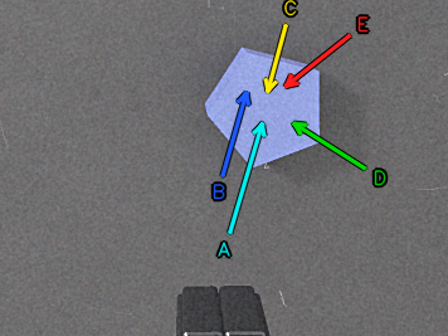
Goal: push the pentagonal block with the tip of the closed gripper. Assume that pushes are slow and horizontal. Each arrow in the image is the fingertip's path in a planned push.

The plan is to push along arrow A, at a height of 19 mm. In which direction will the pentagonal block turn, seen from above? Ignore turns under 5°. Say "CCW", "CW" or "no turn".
no turn
